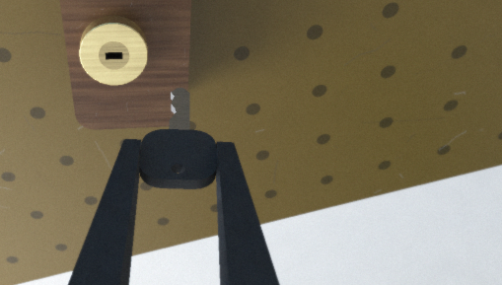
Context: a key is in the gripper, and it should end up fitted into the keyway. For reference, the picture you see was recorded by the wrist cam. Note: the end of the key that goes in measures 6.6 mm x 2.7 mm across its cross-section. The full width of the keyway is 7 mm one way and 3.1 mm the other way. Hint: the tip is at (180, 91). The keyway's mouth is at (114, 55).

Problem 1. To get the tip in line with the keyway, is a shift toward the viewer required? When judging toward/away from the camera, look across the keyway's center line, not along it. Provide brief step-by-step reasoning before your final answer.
Tip at (180, 91), keyway at (114, 55)
Gap along the axis ≈ 34.7 mm
Pushed straight in, it lands at (171, 48)
Its miss has a component of 2.1 px toward the viewer
Scale that way ≈ 2.26 px/mm
Offset = 2.1 / 2.26 = 0.9 mm
Answer: No

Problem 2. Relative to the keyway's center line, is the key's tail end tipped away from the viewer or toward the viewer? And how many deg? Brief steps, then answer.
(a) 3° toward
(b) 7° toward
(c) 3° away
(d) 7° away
If it were straight, the key would be seen about 31° from end-on
It's seen about 34° from end-on
Its tail end leans 34 - 31 = 3° away from the viewer, so its tip points toward the viewer
Answer: c

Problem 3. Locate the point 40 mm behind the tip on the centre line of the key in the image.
(178, 167)

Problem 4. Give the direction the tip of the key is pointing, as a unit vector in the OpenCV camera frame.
[0.03, -0.67, 0.74]

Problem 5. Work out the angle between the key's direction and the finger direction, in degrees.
0°

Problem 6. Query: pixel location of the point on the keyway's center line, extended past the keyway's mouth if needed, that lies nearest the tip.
(114, 99)
